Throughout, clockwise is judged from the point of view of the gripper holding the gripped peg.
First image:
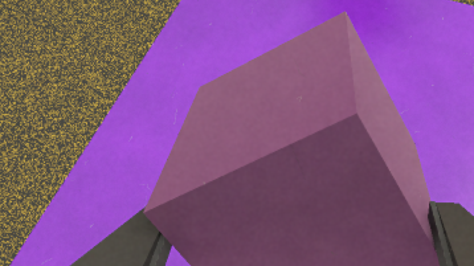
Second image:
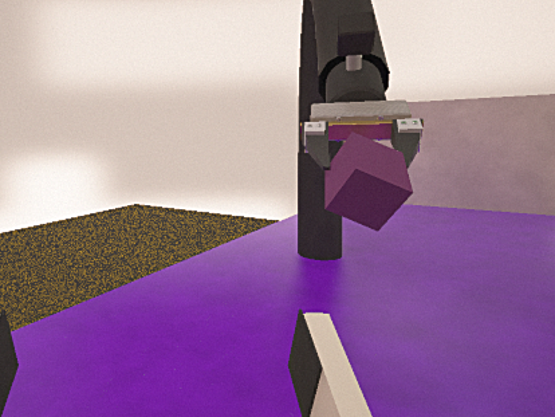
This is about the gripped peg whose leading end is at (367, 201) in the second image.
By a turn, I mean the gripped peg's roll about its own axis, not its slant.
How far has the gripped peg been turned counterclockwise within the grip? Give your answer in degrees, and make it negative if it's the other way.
28.2
